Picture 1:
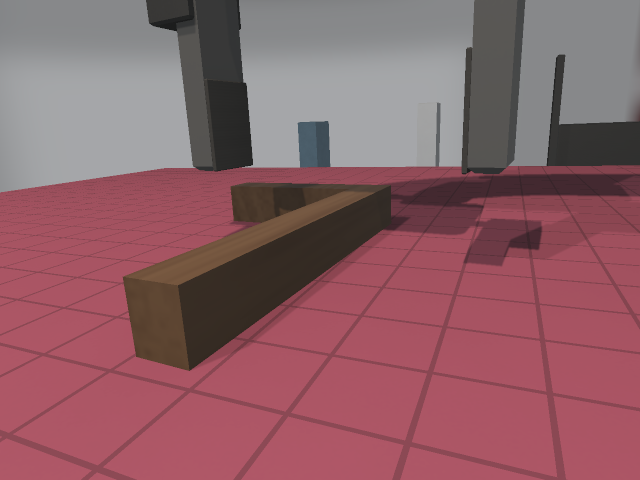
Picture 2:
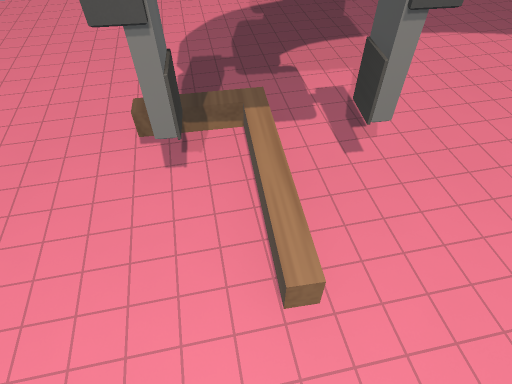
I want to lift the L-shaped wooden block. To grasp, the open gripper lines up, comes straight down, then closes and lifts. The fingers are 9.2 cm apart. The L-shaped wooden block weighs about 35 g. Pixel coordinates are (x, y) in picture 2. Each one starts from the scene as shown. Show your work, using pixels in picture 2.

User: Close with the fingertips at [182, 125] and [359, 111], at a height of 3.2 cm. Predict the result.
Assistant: Way in: clear.
Between the pads: nothing. They close 1.3 cm short of it.
Answer: The fingers miss it, and close on air.

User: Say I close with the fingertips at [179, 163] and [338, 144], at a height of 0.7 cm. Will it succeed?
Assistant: Way in: clear.
The fingers overlap it by 1.2 cm from their tips.
Width at the pads: 1.4 cm
Once gripped, the pads press on it head-on.
Weight: about 35 g
Center of mass: [241, 150], 1.3 cm horizontally from the middle of where it's gripped
The pads can hold that.
Answer: Yes.

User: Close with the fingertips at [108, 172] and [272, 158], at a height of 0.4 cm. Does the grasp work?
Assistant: Way in: a finger hits the L-shaped wooden block at [270, 126].
Answer: No

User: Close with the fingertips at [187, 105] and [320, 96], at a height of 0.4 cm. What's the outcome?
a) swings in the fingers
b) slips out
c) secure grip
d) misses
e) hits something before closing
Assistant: Way in: a finger hits the L-shaped wooden block at [183, 97].
Answer: e

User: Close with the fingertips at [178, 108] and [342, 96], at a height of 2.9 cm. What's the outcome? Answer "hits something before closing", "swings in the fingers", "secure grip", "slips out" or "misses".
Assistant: Way in: clear.
Between the pads: nothing. They close 1.0 cm short of it.
Answer: misses
